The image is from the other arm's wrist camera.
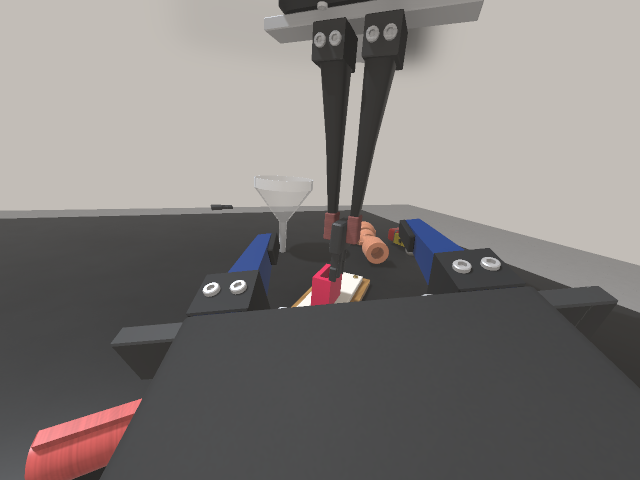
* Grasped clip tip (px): (336, 276)
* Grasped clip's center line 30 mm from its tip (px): (341, 234)
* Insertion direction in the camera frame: [-0.07, 0.95, 0.31]
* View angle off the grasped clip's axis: 63.6°
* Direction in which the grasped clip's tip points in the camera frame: [-0.10, 0.94, 0.32]
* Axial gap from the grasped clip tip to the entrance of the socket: 1 mm
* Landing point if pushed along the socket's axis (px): (336, 278)

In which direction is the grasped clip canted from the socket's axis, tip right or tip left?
Left

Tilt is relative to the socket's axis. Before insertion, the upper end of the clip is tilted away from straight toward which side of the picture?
Right

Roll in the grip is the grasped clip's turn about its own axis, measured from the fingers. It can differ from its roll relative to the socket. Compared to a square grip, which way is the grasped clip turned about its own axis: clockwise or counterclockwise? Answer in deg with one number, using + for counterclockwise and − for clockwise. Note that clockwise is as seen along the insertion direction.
-2.0

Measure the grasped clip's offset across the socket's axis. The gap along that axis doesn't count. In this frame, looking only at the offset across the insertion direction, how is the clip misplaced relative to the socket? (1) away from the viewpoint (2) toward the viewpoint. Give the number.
2

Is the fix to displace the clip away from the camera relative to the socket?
Yes

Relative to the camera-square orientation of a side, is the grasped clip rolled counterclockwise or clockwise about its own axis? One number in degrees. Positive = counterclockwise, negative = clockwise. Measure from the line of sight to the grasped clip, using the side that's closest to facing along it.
-18.1
